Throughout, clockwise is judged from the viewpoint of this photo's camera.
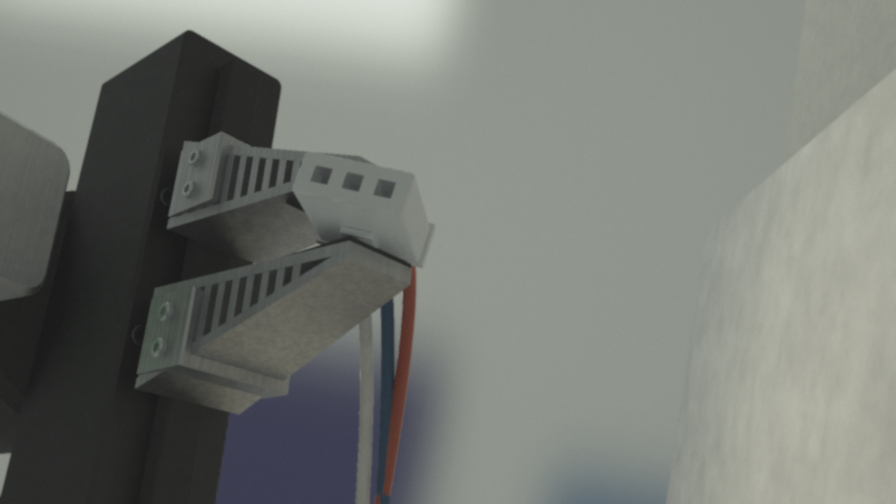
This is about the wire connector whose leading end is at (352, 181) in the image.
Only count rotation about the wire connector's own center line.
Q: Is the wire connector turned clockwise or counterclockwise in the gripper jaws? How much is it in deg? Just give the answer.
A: clockwise, 12 degrees
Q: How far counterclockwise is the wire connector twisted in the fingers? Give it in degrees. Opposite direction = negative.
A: -12
